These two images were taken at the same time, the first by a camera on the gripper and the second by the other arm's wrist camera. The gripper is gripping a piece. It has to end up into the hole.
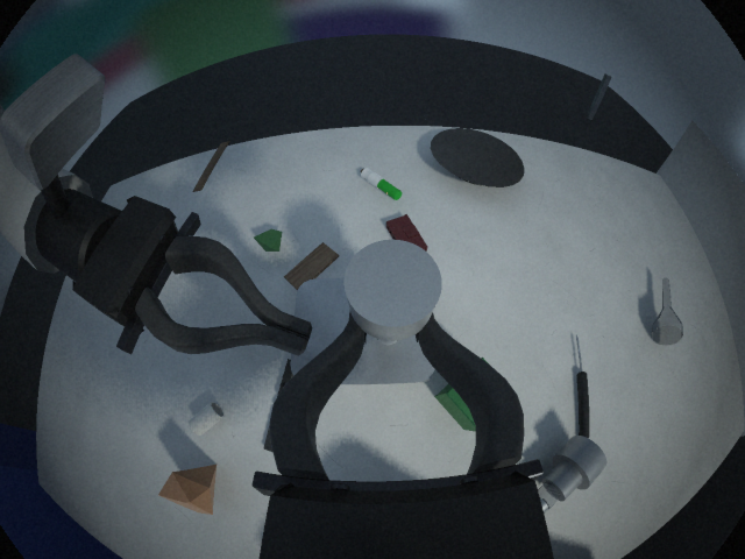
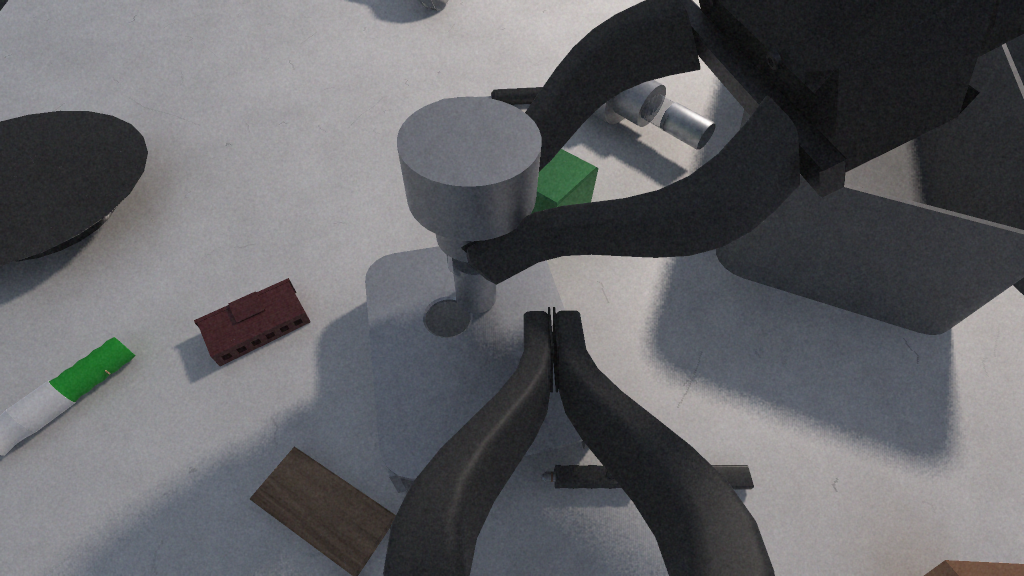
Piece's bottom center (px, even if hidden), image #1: (388, 333)
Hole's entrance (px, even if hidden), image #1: (377, 316)
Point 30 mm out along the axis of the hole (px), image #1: (377, 298)
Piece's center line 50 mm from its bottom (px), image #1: (390, 305)
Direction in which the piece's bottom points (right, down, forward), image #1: [0.04, 0.44, 0.90]
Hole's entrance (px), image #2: (447, 316)
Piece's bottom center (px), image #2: (476, 297)
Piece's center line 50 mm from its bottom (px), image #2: (472, 209)
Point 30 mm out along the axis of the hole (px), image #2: (441, 269)
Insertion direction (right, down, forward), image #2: [-0.03, 0.60, 0.80]
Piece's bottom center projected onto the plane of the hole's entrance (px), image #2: (476, 297)
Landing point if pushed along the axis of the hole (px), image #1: (388, 333)
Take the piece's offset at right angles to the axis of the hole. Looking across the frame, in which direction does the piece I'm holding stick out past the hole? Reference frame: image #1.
To the right.
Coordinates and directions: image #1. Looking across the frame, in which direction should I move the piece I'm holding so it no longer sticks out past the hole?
To the left.
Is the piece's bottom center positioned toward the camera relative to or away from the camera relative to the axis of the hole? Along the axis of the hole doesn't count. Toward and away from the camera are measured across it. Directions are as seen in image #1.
Toward
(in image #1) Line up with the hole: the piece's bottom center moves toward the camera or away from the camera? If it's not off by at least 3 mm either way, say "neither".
Away
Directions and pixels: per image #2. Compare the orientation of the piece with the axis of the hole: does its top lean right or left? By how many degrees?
0 degrees
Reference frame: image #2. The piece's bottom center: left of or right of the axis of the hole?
Right
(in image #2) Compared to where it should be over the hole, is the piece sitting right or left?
right
